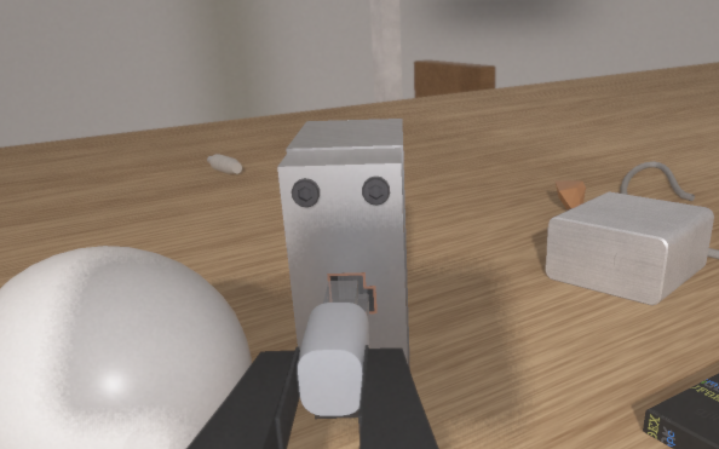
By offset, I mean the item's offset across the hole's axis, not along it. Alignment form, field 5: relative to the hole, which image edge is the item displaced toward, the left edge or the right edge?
Left edge
